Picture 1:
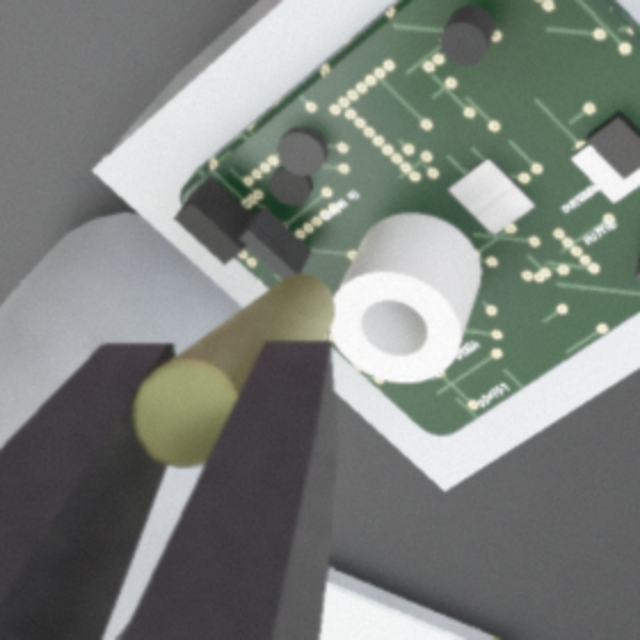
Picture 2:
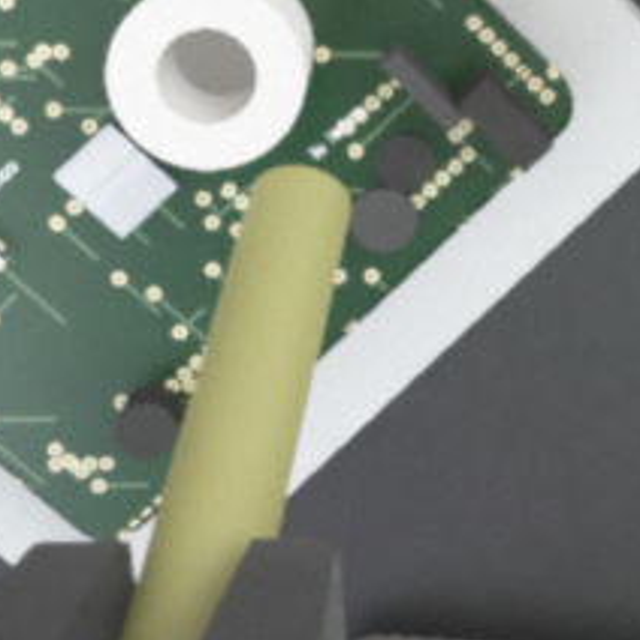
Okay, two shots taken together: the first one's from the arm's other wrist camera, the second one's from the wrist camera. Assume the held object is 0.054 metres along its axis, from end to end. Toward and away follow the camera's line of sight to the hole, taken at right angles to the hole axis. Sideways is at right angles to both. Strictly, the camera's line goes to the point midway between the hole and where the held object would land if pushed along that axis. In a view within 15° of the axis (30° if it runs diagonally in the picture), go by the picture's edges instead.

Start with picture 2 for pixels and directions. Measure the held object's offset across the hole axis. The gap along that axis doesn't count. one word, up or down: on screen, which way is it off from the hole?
down
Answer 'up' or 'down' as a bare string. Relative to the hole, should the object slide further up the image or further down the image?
up
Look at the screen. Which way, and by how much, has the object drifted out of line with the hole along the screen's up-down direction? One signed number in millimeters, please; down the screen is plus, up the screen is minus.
+9.5 mm
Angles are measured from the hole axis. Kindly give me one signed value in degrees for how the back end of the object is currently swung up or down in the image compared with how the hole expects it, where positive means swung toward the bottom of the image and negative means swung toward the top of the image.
+29°
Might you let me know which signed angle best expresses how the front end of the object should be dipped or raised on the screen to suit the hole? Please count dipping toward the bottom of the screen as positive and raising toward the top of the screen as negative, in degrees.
+29°
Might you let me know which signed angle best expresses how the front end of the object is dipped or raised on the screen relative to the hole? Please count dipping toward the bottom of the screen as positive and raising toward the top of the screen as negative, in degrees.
-29°
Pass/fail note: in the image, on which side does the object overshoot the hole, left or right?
Right
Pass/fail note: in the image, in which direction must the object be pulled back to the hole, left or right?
Left
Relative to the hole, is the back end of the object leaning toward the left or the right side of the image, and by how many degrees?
Toward the left side, 8 degrees
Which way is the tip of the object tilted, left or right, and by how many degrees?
Right, 8 degrees
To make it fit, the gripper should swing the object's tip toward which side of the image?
Left
